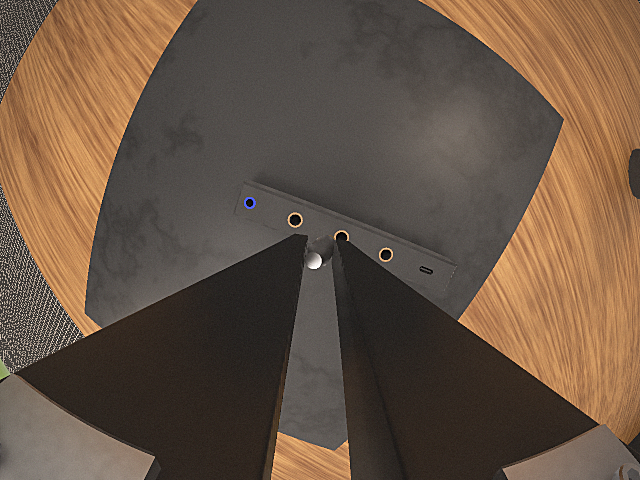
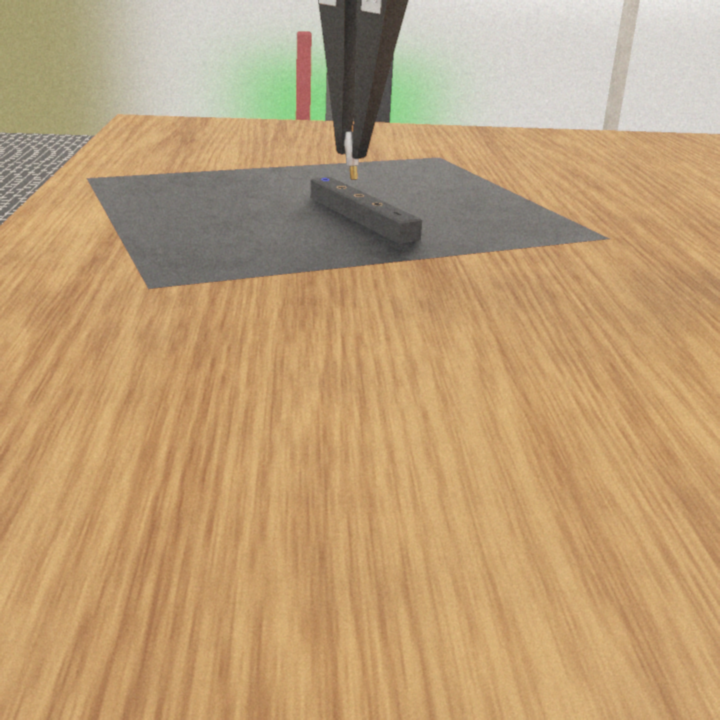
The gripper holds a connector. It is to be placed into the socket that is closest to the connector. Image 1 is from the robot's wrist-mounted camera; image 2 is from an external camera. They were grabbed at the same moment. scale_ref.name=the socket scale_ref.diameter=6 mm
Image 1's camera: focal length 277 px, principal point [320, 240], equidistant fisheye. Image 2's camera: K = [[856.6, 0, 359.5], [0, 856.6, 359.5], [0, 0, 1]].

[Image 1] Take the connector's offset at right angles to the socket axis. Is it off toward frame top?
Yes

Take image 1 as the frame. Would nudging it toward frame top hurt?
Yes

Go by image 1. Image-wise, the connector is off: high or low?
High

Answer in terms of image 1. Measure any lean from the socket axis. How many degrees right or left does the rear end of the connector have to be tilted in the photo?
9.9° right.

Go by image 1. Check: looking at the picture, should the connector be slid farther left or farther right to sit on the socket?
Farther right

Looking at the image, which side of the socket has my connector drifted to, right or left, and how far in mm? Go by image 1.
Left, 5.9 mm

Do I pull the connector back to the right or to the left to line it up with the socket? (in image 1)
right
